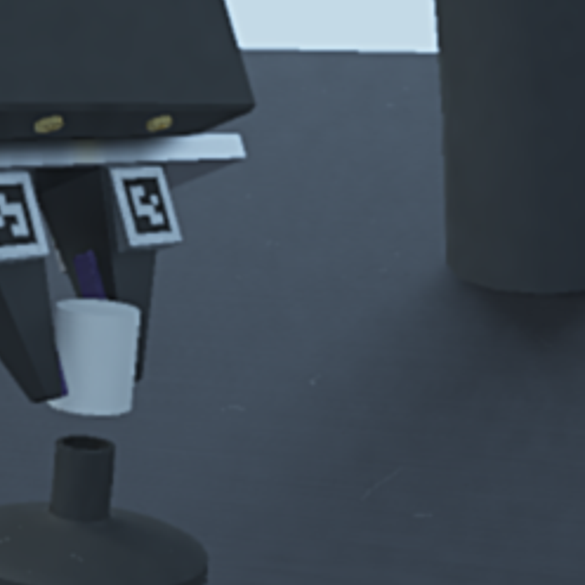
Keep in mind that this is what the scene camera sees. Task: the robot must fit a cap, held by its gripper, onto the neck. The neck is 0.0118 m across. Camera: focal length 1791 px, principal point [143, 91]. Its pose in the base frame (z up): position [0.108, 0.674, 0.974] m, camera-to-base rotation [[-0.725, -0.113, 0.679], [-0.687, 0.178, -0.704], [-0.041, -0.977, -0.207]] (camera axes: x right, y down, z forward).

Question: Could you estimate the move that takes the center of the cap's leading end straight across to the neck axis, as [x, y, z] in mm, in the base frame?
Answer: [-0.1, 0.0, 0.0]
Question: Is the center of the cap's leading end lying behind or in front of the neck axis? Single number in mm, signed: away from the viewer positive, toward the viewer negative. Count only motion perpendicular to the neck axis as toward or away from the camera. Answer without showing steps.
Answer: 0.0
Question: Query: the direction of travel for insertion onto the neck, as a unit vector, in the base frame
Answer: [0.00, 0.19, -0.98]
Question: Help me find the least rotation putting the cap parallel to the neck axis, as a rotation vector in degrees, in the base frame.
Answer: [0, 0, 0]
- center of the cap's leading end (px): [89, 405]
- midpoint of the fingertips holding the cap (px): [88, 392]
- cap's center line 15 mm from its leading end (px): [96, 329]
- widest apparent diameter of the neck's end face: 60 px
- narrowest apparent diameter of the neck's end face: 16 px
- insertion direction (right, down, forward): [-0.09, 0.99, 0.07]
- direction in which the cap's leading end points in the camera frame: [-0.09, 0.99, 0.06]
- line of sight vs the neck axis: 74.9 degrees
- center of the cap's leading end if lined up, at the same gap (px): [89, 405]
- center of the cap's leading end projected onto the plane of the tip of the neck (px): [85, 443]
